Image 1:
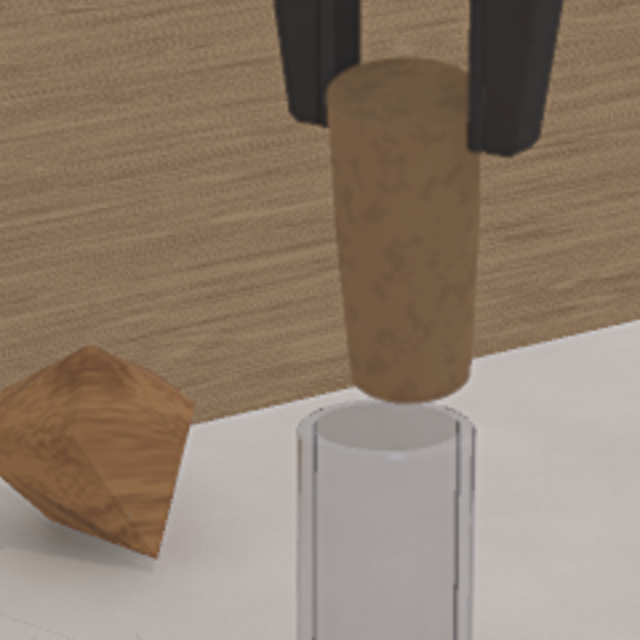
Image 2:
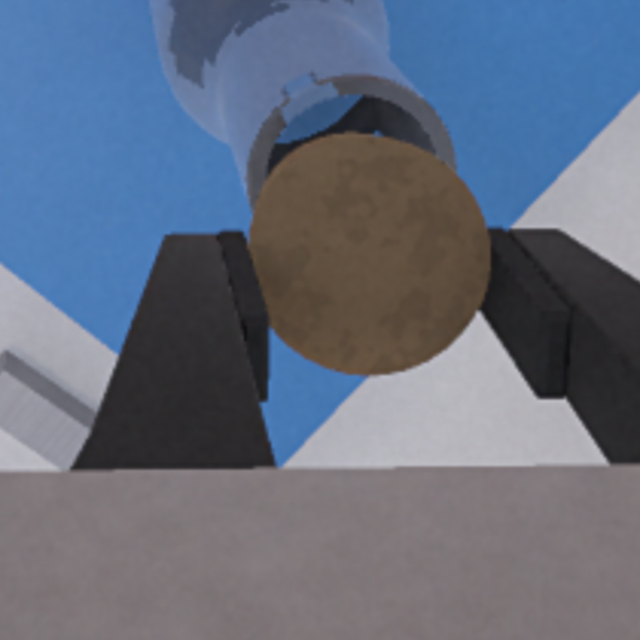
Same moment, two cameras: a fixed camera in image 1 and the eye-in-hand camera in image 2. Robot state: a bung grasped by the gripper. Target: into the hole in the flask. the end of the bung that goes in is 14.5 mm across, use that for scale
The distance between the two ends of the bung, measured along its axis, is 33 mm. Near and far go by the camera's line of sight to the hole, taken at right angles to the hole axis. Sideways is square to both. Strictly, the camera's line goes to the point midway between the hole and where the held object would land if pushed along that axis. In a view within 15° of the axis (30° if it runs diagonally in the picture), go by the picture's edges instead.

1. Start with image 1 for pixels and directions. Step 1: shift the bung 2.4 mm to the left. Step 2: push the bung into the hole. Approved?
No. Swing the bung's back end 13° away from the viewer, pivoting on its tip. Then make that move, and guide it straight in.

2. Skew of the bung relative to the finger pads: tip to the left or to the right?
Left

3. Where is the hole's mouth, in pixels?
[387, 426]

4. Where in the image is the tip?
[410, 372]

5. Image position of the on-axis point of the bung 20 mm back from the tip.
[406, 203]

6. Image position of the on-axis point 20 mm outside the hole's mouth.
[388, 241]

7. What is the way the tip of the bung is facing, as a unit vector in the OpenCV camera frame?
[0.00, 0.87, 0.49]

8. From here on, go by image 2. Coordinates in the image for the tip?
[337, 210]

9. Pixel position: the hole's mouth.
[351, 178]

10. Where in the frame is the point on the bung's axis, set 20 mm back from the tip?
[353, 235]

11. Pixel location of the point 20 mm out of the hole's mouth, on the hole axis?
[393, 252]

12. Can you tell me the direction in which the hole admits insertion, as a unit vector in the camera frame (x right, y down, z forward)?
[0.02, -0.26, 0.97]

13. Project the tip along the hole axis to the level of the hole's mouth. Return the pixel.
[327, 190]

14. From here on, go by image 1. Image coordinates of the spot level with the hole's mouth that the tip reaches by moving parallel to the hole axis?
[410, 427]

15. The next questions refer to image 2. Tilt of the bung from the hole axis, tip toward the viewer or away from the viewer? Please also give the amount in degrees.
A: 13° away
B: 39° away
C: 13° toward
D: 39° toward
A

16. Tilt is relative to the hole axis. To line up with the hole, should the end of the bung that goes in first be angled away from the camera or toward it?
toward
